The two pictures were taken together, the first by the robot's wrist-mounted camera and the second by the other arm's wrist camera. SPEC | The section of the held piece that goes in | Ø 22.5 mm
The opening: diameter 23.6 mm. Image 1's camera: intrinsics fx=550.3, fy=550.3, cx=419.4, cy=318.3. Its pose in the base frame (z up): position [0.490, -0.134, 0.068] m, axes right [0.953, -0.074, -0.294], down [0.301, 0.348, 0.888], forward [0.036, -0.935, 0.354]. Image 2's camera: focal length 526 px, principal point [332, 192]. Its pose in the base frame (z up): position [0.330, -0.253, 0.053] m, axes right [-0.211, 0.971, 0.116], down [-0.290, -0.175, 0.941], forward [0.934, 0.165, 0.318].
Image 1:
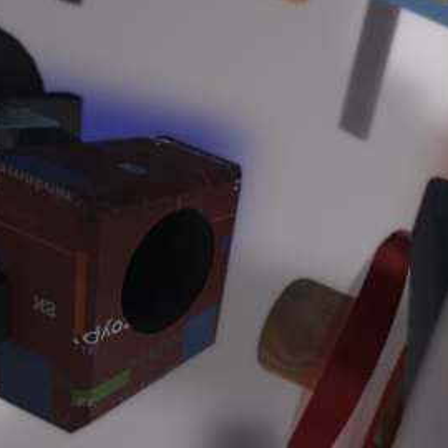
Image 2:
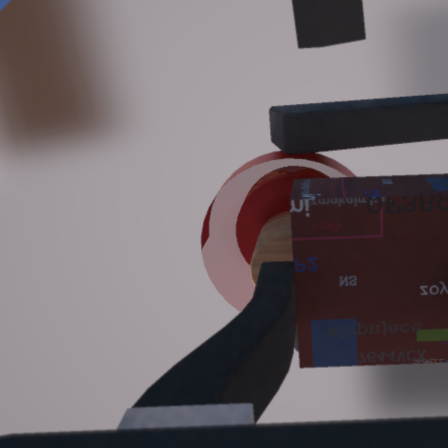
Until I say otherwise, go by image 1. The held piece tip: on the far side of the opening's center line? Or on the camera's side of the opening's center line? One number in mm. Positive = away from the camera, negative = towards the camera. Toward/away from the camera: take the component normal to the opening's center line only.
+27.3

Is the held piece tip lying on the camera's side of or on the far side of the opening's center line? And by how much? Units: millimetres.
27.3 mm to the far side

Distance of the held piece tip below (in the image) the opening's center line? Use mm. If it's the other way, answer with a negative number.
+0.3

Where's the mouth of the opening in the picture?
[172, 272]

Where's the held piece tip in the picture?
[284, 323]

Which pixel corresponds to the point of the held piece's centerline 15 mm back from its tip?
[345, 350]

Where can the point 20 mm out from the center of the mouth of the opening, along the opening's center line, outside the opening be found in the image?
[273, 316]

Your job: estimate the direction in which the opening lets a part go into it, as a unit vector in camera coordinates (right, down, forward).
[-0.91, -0.39, 0.13]

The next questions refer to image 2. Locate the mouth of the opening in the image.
[372, 236]

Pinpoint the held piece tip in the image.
[288, 271]

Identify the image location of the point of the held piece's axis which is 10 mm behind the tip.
[290, 257]

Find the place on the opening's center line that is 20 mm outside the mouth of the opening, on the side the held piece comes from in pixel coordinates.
[366, 210]

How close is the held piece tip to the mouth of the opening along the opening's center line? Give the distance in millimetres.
12.3 mm

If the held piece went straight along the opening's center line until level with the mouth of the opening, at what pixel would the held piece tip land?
[286, 291]

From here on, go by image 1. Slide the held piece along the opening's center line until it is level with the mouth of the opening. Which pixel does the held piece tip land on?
[236, 301]
